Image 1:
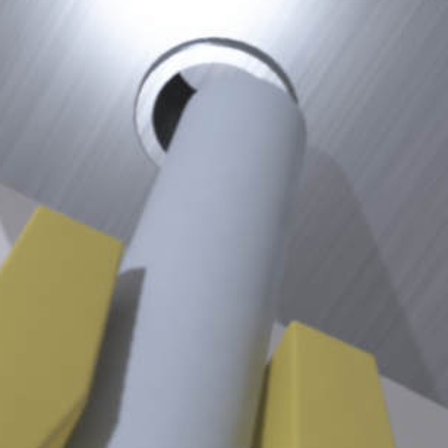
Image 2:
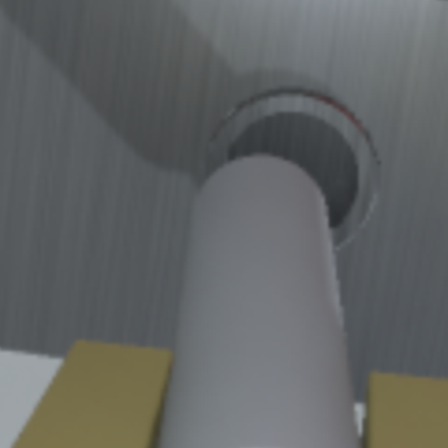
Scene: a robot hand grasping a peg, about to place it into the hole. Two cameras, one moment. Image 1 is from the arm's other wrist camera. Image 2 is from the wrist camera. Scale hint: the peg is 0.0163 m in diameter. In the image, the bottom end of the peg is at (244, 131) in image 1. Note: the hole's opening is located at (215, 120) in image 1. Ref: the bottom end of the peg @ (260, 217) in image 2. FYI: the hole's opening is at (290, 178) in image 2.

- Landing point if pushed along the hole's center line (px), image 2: (263, 203)

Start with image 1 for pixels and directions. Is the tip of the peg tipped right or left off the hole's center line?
Right
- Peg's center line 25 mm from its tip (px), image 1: (218, 219)
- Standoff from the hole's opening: 6.9 mm
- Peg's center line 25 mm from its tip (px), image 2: (260, 287)
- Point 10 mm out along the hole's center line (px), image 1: (208, 154)
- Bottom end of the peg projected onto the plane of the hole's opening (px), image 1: (247, 108)
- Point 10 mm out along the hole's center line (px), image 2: (287, 199)

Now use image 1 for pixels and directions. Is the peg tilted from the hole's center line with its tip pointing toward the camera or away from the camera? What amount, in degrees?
2 degrees away
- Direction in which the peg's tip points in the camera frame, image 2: [-0.02, -0.23, 0.97]
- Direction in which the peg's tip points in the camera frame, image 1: [0.13, -0.34, 0.93]

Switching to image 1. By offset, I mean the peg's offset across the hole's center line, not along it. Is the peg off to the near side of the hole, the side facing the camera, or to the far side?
near

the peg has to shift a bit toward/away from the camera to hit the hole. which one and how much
away, 2.5 mm
